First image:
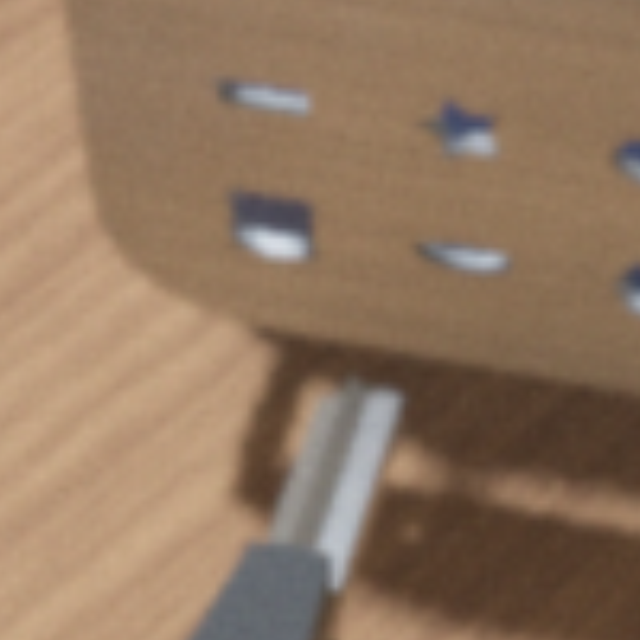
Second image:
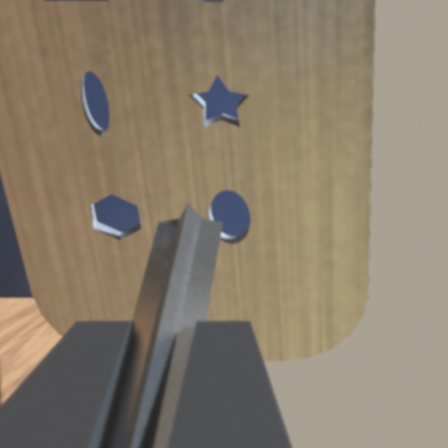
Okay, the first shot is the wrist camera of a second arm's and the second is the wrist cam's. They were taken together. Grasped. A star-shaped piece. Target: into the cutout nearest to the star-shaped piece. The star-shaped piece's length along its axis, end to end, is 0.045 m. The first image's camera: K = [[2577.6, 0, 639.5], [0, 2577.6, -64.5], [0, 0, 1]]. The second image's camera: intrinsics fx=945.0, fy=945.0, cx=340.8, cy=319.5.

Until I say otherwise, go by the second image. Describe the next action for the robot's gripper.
It's lined up and straight, so guide it straight in.

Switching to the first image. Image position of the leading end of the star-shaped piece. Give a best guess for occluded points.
[364, 406]

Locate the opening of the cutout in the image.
[461, 131]

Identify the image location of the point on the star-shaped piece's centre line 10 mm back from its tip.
[333, 497]

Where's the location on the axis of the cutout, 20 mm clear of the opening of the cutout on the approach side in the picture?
[409, 282]

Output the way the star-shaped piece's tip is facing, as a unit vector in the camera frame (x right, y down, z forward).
[0.19, -0.65, 0.74]

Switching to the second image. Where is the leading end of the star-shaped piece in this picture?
[191, 230]

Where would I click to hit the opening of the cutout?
[219, 104]

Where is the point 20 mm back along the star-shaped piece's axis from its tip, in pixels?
[169, 335]

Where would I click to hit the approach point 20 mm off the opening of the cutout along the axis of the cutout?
[205, 171]

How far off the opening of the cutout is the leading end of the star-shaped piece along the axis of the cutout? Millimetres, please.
34.9 mm

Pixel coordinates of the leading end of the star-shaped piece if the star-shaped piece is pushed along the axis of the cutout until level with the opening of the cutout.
[219, 102]

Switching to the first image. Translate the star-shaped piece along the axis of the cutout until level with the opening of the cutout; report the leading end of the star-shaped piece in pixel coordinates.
[458, 130]

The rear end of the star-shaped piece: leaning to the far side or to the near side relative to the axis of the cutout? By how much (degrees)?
0 deg
